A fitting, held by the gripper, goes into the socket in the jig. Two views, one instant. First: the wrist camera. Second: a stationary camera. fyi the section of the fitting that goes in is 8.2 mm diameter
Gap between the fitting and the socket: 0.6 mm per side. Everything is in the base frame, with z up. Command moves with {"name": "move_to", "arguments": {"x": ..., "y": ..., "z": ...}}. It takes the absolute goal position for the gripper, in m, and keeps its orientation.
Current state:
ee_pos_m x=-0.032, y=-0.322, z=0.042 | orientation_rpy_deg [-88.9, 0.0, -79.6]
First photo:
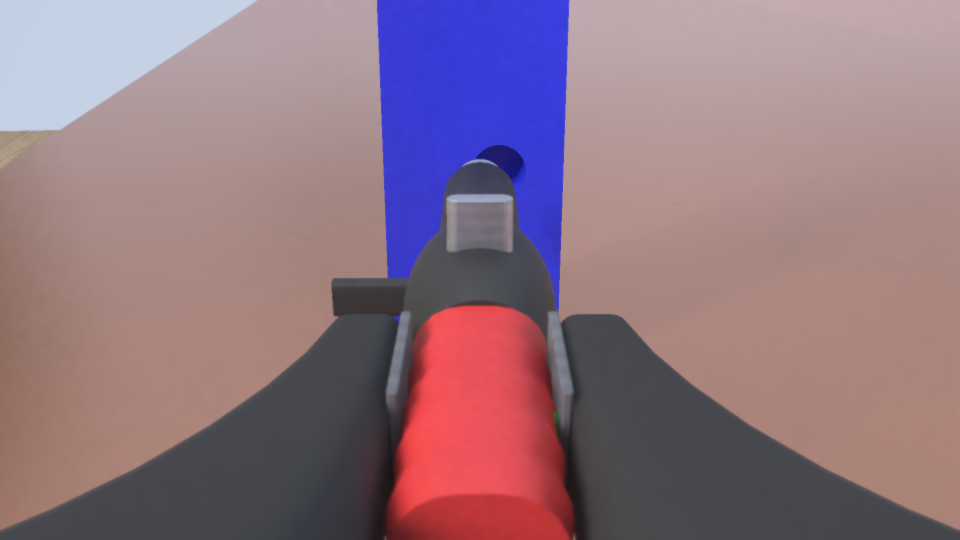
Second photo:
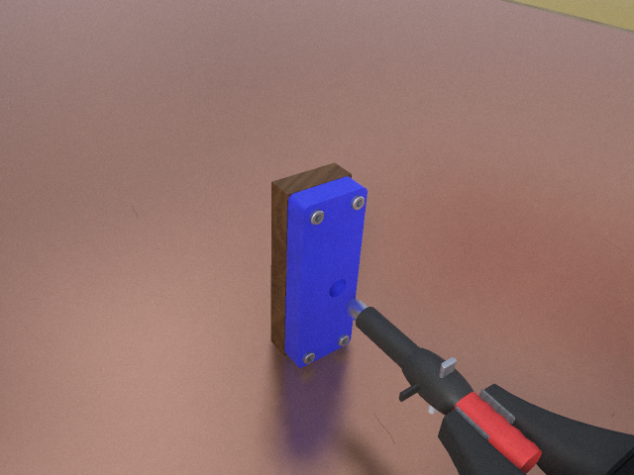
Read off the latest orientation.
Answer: [-88.9, 0.0, -79.6]
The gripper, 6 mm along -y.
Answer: {"name": "move_to", "arguments": {"x": -0.032, "y": -0.328, "z": 0.042}}
